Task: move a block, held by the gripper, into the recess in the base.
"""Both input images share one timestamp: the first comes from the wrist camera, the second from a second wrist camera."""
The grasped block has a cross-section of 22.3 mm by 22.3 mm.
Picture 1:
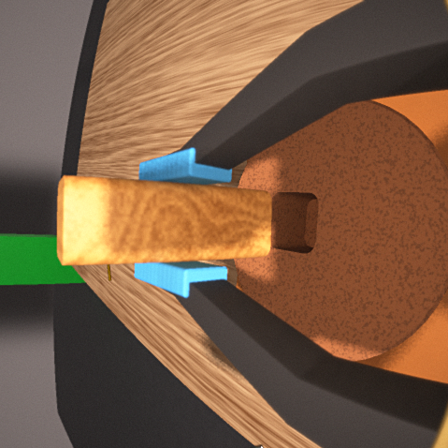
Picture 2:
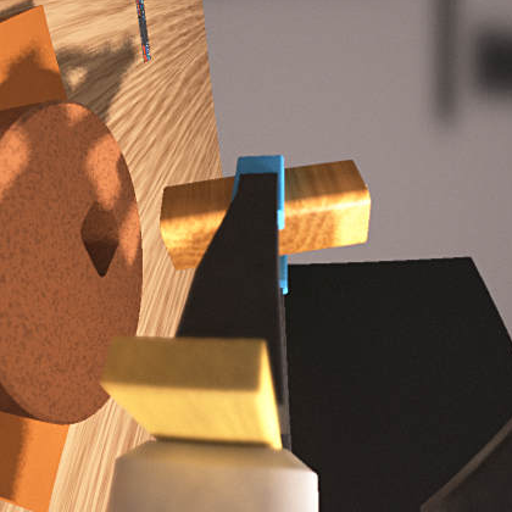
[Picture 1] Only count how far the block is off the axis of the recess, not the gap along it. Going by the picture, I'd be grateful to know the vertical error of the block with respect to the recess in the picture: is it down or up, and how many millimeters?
Down, 1.6 mm
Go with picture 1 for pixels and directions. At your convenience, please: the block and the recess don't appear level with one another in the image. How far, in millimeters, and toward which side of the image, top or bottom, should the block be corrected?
Toward the top, 1.6 mm
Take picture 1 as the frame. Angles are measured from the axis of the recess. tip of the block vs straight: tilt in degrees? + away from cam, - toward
-8°
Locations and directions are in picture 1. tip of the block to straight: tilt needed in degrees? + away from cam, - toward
+8°
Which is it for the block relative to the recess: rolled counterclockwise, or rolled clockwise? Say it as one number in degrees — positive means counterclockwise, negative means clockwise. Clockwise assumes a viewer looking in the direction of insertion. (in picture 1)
3
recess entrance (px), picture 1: (292, 221)
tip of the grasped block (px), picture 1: (250, 223)
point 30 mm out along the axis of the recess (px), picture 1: (244, 218)
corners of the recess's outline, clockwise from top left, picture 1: (271, 191), (319, 192), (313, 255), (266, 247)
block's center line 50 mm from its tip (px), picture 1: (109, 220)
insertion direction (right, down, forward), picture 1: [0.83, 0.03, 0.56]
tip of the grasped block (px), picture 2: (170, 228)
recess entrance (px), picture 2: (102, 234)
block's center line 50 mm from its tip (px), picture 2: (318, 206)
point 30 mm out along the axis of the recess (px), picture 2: (181, 232)
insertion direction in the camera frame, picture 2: [-1.00, 0.03, 0.06]
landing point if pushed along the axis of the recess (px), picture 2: (100, 230)
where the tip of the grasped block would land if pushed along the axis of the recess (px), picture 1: (291, 225)
